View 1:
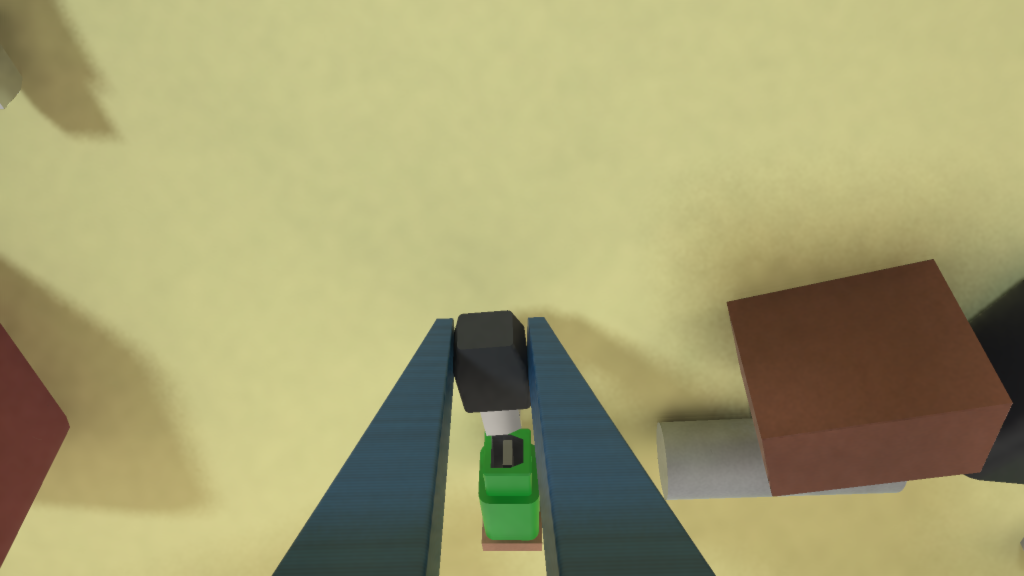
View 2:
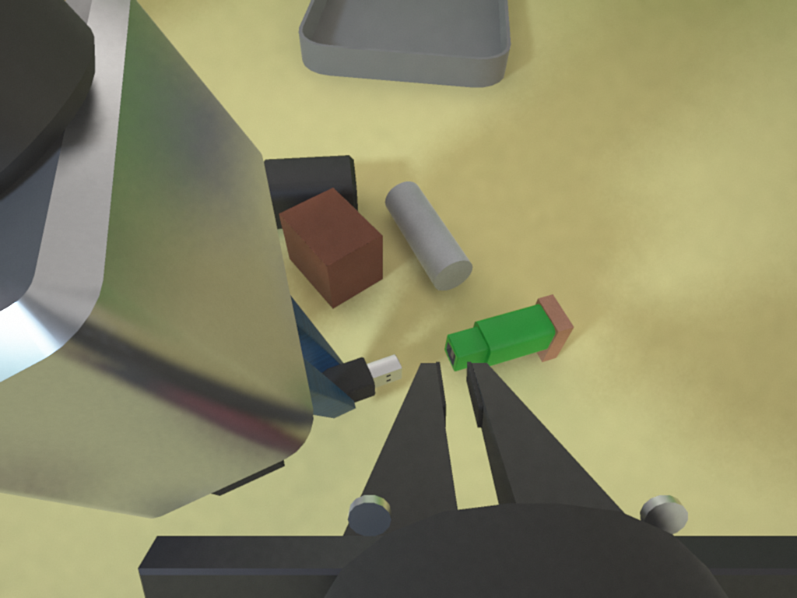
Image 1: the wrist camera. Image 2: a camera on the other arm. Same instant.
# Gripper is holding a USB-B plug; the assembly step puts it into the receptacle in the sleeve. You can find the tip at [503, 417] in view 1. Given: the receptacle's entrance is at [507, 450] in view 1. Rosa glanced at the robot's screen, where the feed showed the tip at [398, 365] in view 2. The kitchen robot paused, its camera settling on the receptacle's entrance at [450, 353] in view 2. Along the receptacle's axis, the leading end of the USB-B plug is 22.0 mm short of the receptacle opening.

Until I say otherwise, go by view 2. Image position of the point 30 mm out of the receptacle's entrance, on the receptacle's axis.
[379, 374]
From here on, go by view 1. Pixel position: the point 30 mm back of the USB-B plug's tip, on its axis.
[486, 336]
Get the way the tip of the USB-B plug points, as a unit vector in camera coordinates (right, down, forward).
[0.09, 0.63, 0.77]
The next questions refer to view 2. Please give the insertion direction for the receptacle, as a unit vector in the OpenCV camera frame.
[0.94, -0.25, 0.22]
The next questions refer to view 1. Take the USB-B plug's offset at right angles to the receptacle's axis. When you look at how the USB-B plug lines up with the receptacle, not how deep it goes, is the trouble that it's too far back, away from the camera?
No
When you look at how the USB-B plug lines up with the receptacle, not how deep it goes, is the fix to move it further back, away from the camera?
Yes
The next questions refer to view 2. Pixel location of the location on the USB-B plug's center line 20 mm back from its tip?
[349, 382]
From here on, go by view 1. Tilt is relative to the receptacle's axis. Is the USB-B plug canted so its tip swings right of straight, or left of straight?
Right
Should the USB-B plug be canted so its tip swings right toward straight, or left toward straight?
Left
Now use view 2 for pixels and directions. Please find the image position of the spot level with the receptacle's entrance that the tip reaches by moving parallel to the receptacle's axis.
[451, 350]
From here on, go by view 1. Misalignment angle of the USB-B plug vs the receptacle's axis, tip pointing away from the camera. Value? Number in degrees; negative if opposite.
0
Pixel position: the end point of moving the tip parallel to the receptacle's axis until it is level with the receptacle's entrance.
[507, 461]
